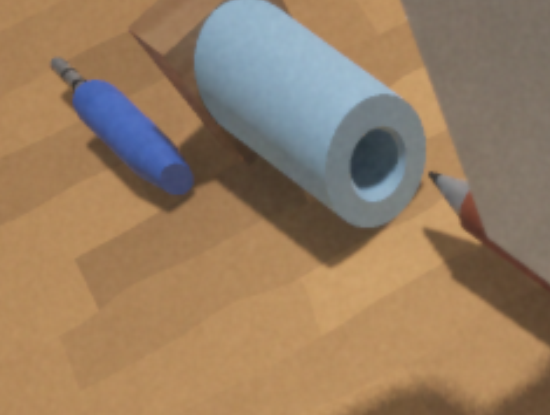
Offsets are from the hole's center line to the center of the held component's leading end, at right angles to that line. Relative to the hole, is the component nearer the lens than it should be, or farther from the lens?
Farther

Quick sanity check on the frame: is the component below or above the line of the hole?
Above
